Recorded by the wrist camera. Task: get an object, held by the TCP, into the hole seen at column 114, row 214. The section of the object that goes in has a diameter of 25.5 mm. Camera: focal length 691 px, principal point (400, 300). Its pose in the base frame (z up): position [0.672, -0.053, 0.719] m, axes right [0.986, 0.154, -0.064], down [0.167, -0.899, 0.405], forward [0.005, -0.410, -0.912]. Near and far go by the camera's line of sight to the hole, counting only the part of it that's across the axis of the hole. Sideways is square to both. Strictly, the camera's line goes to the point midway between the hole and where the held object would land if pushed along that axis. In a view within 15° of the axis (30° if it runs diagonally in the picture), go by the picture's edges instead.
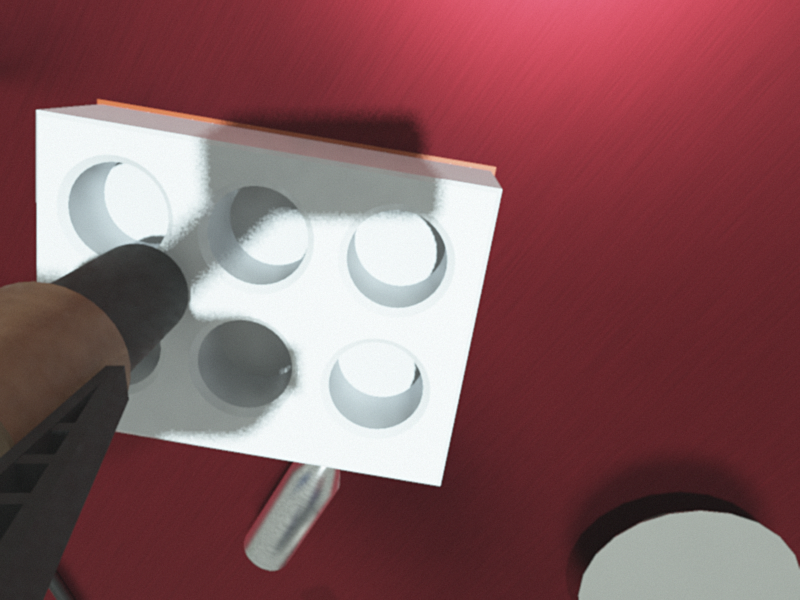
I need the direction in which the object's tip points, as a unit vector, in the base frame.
[-0.03, -0.12, -0.99]
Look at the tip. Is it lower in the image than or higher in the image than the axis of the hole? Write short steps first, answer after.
Tip at (142, 288), hole at (114, 214)
Gap along the axis ≈ 2.5 mm
Pushed straight in, it lands at (146, 286)
Its miss has a component of 78.1 px toward the bottom of the picture
Scale that way ≈ 3.93 px/mm
Offset = 78.1 / 3.93 = 19.9 mm
Answer: Lower
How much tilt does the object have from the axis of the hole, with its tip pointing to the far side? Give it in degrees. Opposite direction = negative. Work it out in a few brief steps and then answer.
If it were straight, the object would be seen about 29° from end-on
It's seen about 26° from end-on
Its back end leans 29 - 26 = 3° to the near side, so its tip points to the far side
Answer: 3
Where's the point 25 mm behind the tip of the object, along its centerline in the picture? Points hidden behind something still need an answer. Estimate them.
(102, 319)
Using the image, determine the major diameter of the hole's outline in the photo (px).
108
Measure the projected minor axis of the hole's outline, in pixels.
94
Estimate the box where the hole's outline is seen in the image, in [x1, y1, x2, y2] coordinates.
[64, 162, 165, 263]
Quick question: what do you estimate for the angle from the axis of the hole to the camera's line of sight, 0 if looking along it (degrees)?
27
